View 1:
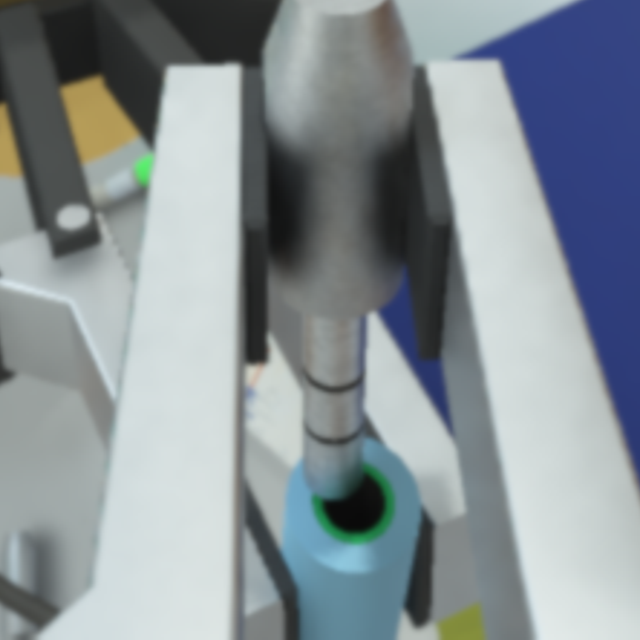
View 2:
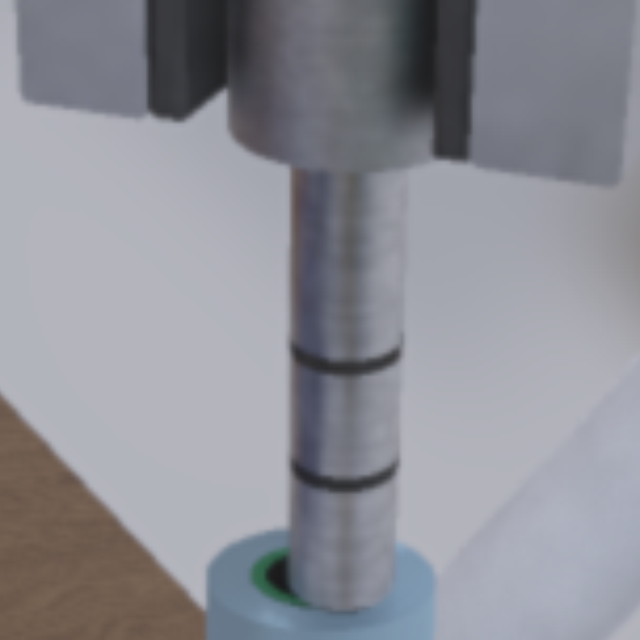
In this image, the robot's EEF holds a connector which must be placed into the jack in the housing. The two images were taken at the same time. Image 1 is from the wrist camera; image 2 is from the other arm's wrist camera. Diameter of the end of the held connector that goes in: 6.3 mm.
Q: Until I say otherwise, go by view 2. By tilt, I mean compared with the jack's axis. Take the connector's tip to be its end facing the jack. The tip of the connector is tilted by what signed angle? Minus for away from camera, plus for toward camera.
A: -9°
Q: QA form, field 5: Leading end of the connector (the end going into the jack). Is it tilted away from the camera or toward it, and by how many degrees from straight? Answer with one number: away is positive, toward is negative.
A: 9°
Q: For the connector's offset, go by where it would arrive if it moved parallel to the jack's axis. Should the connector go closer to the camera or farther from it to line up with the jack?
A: Farther
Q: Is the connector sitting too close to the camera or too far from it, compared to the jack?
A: Too close
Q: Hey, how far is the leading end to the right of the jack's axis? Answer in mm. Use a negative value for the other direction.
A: 1.2
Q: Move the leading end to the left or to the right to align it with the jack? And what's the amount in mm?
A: 1.2 mm left
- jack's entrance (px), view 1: (353, 501)
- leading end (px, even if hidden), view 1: (332, 477)
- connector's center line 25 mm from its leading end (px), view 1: (335, 304)
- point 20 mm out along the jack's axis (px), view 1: (369, 392)
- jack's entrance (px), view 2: (320, 575)
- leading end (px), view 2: (341, 590)
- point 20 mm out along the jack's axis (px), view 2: (326, 263)
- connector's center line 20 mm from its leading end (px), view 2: (346, 292)
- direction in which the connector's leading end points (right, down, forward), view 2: [0.00, 0.90, 0.43]
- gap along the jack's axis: 0.4 mm
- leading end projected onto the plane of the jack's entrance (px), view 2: (340, 597)
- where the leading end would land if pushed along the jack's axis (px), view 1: (332, 479)
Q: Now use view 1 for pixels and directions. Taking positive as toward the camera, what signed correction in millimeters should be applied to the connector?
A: +1.8 mm
